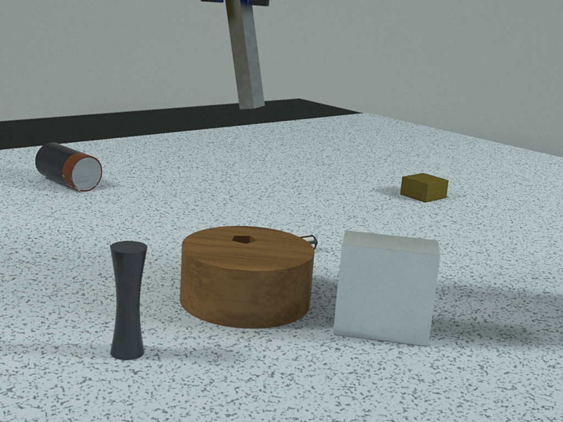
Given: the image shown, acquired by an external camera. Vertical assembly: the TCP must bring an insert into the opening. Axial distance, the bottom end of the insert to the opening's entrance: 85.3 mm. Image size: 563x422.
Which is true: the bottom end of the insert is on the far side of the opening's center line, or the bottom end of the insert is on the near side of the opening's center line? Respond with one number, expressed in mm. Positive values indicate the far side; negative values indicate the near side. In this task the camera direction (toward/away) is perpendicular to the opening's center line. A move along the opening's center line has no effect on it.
-2.3

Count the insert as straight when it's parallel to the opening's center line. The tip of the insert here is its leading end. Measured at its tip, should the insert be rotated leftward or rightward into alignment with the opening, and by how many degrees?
Leftward, 11°

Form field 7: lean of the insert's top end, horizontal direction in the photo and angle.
Left, 11°

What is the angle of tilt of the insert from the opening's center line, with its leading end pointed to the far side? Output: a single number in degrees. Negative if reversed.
-1

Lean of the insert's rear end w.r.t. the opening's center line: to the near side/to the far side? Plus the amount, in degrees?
1 deg to the far side

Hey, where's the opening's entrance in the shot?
(244, 239)

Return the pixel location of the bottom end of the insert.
(251, 106)

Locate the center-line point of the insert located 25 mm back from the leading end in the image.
(246, 65)

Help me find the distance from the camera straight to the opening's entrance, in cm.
50.9 cm

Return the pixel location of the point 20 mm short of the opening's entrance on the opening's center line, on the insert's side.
(245, 209)

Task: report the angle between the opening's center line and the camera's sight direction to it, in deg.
71

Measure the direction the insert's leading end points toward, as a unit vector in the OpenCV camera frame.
[0.12, 0.95, 0.28]

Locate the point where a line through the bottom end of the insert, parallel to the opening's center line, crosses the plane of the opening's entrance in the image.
(243, 240)
